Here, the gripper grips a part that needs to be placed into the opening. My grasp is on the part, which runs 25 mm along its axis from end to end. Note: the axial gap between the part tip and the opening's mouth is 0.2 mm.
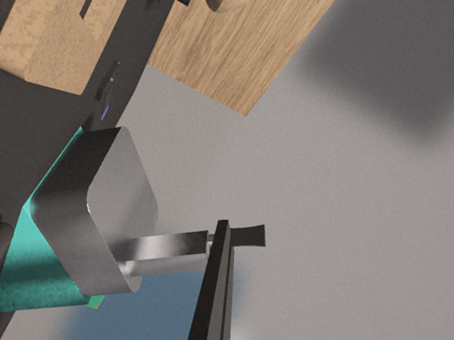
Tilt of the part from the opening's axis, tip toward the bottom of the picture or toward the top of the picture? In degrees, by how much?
up, 3°
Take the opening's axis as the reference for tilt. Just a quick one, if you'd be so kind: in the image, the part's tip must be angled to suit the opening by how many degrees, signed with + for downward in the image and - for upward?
+3°
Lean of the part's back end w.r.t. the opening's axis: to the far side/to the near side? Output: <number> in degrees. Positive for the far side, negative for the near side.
-4
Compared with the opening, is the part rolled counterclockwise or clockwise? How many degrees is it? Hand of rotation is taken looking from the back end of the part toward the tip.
Unclear from this view: somewhere between 9° counterclockwise and 54° counterclockwise. I'd look again from closer, or from another side.
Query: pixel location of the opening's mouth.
(210, 249)
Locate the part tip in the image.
(208, 238)
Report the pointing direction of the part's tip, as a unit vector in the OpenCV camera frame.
[-0.97, 0.09, 0.21]
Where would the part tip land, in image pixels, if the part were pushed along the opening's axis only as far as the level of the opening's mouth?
(207, 238)
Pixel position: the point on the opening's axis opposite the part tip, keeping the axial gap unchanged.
(210, 249)
